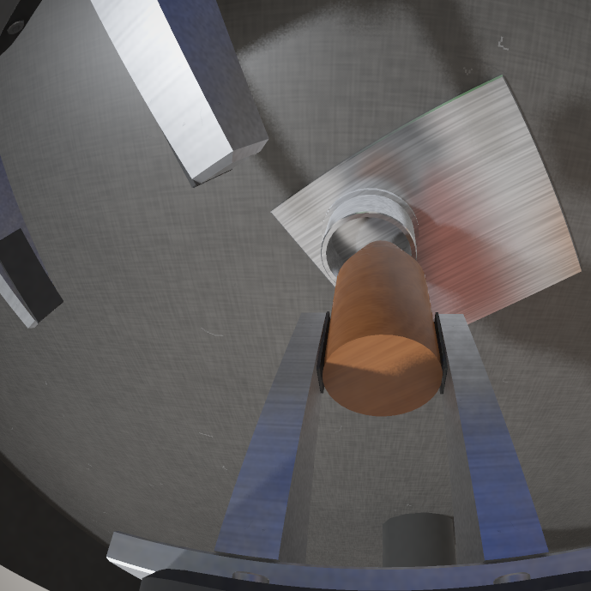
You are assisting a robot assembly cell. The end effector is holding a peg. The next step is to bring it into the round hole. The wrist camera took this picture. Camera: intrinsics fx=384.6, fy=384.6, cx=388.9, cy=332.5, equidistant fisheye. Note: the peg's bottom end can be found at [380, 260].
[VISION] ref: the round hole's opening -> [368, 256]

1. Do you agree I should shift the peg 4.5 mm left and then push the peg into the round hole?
Yes. It's already straight, so go ahead.
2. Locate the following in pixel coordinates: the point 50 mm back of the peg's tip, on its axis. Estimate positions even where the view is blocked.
[382, 357]
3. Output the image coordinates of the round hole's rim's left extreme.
[326, 254]
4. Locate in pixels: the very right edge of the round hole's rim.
[411, 258]
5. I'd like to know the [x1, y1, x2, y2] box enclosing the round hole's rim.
[326, 217, 411, 291]
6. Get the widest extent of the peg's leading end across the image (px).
44 px
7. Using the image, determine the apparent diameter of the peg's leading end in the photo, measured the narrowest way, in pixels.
38 px
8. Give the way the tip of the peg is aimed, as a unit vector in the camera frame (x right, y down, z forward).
[-0.02, -0.65, 0.76]
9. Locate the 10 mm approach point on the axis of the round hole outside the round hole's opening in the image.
[367, 270]
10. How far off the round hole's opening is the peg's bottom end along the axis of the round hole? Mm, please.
2.9 mm
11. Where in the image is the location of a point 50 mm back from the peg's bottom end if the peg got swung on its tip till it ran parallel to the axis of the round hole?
[379, 358]
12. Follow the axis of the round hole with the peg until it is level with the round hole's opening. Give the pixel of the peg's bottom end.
[380, 256]
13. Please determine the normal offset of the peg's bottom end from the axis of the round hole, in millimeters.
4.5 mm
